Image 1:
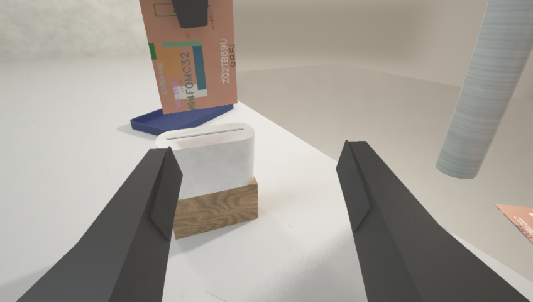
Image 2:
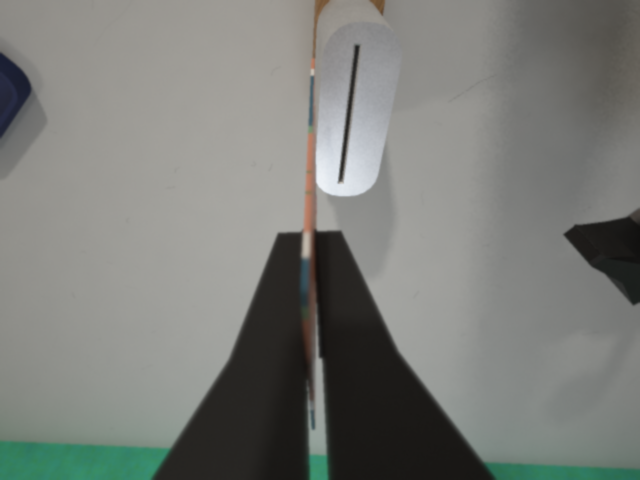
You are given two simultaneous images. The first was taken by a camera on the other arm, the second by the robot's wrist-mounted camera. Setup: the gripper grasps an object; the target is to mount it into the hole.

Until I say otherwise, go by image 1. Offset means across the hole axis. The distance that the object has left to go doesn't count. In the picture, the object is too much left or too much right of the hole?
Too much left
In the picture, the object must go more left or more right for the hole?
More right
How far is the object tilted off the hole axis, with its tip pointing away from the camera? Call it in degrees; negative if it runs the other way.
-2
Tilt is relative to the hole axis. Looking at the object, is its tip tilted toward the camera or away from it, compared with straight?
toward
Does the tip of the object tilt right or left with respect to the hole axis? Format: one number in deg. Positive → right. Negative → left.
1
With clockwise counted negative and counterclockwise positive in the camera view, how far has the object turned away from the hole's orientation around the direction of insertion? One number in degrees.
+4°
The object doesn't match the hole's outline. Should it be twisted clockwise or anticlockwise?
clockwise
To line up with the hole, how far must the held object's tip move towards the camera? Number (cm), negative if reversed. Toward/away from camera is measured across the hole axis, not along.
1.34
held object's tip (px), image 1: (202, 108)
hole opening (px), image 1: (206, 133)
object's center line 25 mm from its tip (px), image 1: (197, 73)
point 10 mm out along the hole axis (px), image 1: (205, 121)
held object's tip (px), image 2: (314, 140)
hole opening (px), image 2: (348, 124)
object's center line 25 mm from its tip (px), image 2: (313, 181)
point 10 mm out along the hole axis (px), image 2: (350, 136)
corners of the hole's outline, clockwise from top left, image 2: (355, 48), (359, 48), (342, 181), (339, 181)
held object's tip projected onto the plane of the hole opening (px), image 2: (313, 122)
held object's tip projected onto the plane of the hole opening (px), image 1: (204, 125)
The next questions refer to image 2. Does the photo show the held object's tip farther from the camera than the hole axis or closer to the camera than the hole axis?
closer
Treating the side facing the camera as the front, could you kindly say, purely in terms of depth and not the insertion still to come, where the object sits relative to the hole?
In front of it
